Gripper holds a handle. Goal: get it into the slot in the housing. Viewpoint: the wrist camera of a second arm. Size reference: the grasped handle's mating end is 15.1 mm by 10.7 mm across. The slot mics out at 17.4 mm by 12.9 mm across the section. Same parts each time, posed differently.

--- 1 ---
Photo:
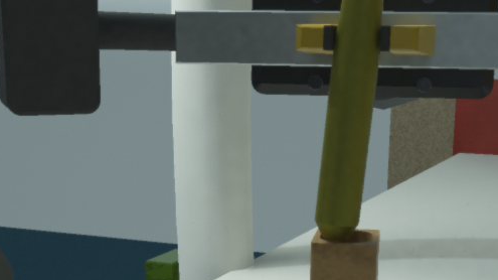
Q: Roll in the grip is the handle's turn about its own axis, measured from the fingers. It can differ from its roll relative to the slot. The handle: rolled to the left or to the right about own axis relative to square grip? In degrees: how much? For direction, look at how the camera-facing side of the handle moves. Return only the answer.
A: 0 deg
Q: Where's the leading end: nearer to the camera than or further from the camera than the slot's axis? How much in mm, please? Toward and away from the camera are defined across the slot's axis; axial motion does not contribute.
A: nearer, 3.3 mm
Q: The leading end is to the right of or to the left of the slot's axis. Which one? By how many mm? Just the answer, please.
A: left, 2.8 mm
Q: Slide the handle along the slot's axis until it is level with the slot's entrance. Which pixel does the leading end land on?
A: [335, 238]
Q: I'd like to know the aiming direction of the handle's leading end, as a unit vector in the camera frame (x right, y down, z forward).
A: [-0.10, 0.97, 0.23]

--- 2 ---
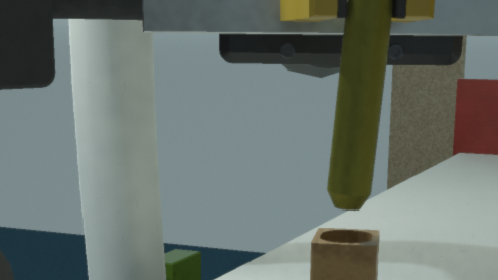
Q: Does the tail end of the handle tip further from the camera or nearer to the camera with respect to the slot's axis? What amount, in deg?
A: nearer, 1 deg
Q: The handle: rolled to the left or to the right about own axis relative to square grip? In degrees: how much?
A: left, 8 deg
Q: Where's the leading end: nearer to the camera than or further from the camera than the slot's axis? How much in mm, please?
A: nearer, 2.8 mm
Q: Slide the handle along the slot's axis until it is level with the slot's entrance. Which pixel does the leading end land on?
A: [346, 238]
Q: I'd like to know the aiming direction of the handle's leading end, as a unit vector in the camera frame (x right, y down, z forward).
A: [-0.09, 0.96, 0.25]
